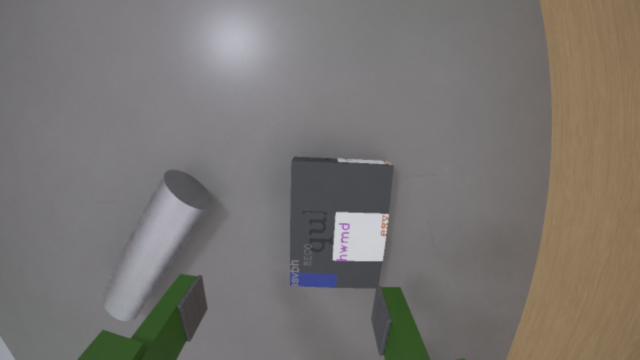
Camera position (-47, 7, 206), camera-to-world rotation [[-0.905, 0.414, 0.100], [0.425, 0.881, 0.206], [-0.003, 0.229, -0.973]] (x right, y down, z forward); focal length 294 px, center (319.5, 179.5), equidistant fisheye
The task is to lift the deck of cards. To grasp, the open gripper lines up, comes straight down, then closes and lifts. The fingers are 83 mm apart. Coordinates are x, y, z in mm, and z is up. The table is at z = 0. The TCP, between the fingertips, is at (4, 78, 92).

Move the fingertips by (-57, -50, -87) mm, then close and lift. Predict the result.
The fingers miss it, and close on air.

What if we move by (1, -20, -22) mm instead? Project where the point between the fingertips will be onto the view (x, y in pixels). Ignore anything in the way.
(272, 247)

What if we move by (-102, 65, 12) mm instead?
(511, 319)

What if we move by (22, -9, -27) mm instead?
(251, 271)
